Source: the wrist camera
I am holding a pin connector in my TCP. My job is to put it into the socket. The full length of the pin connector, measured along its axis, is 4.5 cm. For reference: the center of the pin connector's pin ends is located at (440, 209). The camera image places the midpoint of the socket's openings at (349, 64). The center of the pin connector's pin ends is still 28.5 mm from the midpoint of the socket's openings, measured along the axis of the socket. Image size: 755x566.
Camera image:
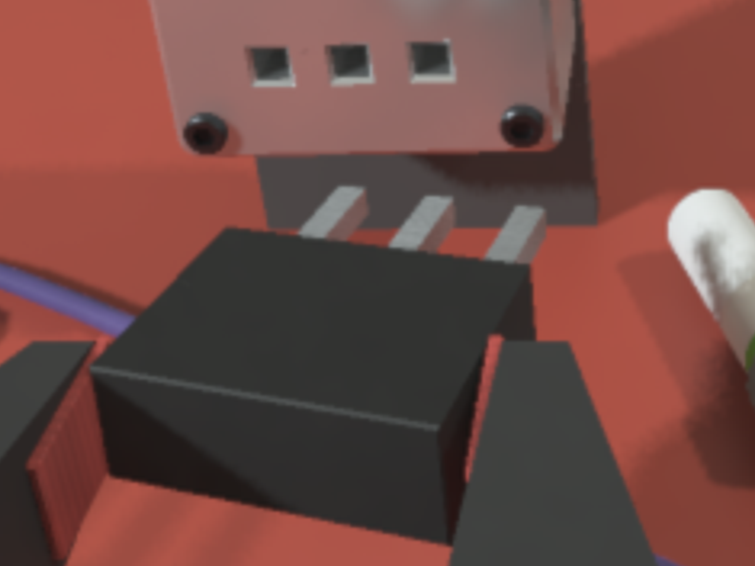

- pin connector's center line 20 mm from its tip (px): (374, 301)
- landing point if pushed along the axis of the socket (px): (471, 91)

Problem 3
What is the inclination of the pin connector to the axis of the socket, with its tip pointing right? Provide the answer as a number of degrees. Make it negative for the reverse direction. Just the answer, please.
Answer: 13.3

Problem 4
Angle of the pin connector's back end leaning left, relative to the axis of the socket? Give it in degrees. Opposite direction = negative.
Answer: 13.3
